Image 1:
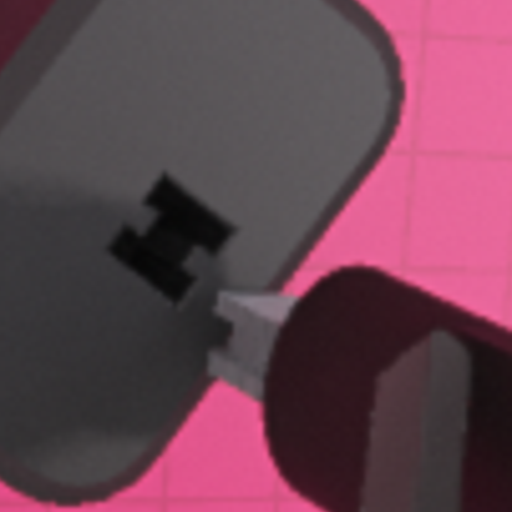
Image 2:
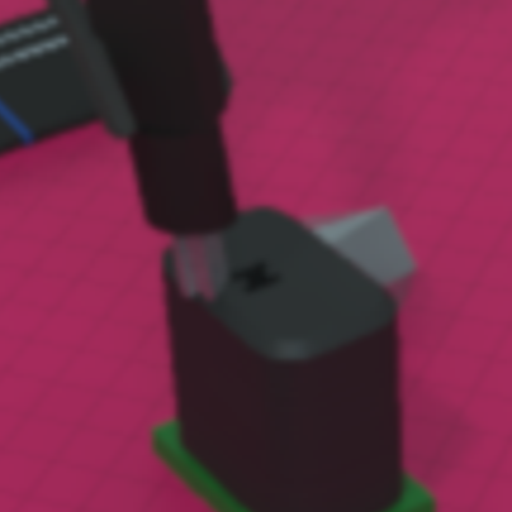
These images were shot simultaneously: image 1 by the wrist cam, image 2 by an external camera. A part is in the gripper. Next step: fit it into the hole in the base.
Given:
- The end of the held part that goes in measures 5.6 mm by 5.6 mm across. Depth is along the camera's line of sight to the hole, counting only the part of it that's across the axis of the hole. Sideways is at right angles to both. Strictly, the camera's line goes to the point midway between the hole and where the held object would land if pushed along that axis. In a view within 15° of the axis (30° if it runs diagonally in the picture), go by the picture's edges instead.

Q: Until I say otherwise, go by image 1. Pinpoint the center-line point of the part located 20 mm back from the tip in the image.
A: (385, 408)
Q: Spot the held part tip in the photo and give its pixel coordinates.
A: (249, 332)
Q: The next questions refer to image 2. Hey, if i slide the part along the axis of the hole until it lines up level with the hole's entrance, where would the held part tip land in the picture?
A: (206, 289)
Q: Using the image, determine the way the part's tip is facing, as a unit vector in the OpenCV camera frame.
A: [0.20, 0.77, 0.61]
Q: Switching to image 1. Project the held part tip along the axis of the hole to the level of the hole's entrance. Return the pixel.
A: (247, 331)
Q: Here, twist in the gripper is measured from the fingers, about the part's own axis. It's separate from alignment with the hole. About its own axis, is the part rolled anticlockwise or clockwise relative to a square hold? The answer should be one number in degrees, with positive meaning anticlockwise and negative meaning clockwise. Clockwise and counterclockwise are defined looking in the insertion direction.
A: 31
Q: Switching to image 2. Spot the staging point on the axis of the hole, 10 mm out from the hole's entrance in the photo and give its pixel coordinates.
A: (251, 222)
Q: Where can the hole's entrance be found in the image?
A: (255, 276)
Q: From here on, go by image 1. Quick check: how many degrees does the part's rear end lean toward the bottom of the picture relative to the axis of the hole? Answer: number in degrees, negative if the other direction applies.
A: 1
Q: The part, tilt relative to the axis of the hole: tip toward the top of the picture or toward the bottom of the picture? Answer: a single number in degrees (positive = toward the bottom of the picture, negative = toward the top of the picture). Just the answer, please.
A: -1
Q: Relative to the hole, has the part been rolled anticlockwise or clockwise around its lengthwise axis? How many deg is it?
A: anticlockwise, 32°
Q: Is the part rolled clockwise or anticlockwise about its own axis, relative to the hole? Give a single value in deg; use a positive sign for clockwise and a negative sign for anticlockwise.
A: -32
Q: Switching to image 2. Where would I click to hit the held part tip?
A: (205, 287)
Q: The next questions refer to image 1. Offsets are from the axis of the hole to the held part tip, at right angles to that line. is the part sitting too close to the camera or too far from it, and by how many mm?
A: too far from the camera, 7.8 mm
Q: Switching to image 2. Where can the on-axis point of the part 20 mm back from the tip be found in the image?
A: (184, 184)
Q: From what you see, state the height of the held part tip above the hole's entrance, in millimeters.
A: 0.5 mm
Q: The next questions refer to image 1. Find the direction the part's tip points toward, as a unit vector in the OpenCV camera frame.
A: [-0.56, -0.24, 0.80]
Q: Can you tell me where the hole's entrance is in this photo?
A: (171, 241)
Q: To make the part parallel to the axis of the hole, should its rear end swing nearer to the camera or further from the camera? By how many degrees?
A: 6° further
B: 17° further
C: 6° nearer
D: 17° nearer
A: C
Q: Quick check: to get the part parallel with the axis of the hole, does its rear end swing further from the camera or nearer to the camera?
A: nearer
